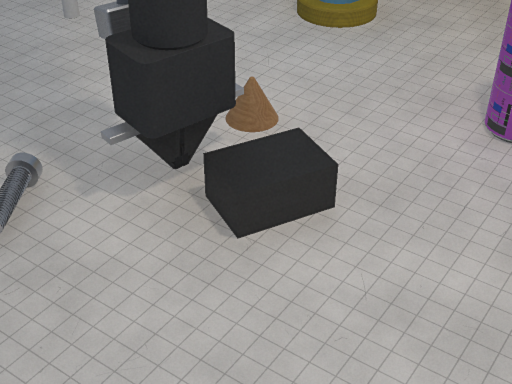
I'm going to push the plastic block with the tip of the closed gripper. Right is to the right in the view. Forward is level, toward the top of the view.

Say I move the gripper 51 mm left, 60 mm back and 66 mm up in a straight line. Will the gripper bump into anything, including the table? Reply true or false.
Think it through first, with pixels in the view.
Path of the gripper's tip: [179, 164] to [87, 133]
Height above the table: 7 mm to 73 mm
Nothing is in the way.
Answer: false
